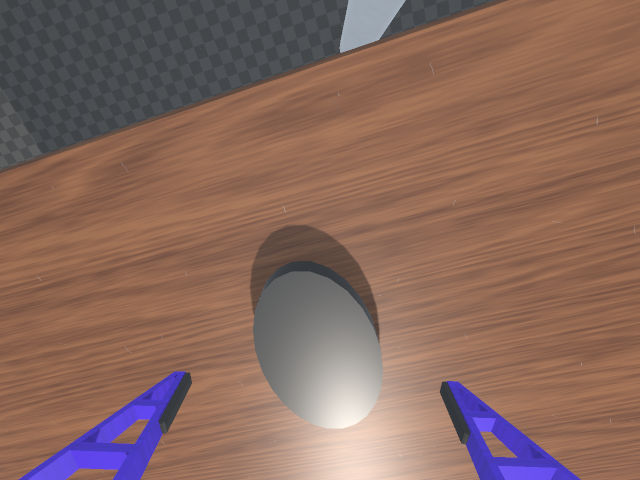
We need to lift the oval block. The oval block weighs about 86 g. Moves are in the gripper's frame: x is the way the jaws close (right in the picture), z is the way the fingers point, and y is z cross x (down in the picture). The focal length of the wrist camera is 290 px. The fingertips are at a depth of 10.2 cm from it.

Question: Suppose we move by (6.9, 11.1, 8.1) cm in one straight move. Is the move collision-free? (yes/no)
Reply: no
